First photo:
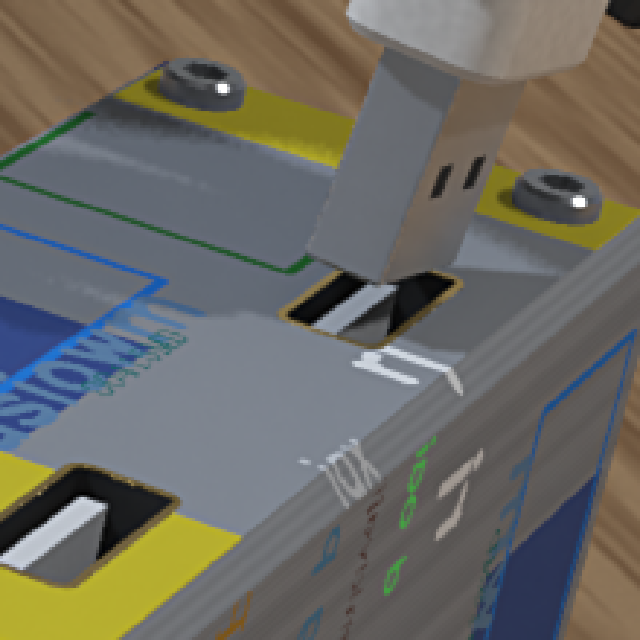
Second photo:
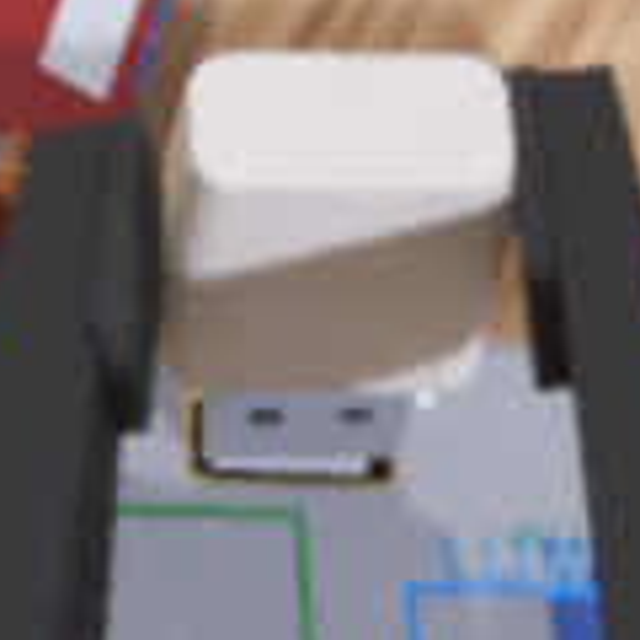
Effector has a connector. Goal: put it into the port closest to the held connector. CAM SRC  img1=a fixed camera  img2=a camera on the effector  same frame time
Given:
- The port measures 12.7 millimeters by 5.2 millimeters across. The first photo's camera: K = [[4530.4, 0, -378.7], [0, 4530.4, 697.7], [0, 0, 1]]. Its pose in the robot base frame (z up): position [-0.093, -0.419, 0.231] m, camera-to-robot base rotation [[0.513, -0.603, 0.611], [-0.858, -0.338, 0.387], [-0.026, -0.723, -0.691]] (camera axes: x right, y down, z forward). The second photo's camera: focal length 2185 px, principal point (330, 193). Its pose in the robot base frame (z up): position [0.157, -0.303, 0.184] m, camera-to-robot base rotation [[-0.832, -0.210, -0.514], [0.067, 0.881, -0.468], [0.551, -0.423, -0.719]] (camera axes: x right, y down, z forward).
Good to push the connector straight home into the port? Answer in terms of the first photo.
No. Swing the connector's tail end 8° left and 8° closer to the camera, pivoting on its leading end. Then push it straight in.
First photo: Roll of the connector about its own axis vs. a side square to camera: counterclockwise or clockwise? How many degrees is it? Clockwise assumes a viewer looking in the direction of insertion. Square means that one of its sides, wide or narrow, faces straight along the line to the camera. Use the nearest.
16° clockwise
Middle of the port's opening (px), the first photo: (371, 299)
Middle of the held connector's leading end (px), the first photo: (379, 260)
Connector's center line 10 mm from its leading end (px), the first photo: (449, 83)
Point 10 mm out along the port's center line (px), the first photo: (413, 122)
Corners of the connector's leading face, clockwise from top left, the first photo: (302, 255), (380, 233), (454, 265), (379, 289)
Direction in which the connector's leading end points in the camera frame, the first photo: [-0.30, 0.88, 0.36]
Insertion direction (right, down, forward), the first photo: [-0.14, 0.88, 0.46]
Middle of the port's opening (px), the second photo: (292, 440)
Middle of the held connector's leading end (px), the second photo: (301, 427)
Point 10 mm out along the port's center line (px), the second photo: (334, 375)
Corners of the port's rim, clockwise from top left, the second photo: (190, 396), (387, 405), (394, 483), (193, 477)
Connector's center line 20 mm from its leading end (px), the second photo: (330, 249)
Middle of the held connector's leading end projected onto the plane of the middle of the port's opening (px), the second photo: (292, 441)
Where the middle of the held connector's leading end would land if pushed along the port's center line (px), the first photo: (370, 299)
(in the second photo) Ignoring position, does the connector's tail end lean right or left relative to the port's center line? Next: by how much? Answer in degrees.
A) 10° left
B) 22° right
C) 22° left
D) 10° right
A
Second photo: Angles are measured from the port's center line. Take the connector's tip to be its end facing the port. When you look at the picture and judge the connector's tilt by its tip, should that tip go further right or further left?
The tip should go further left.
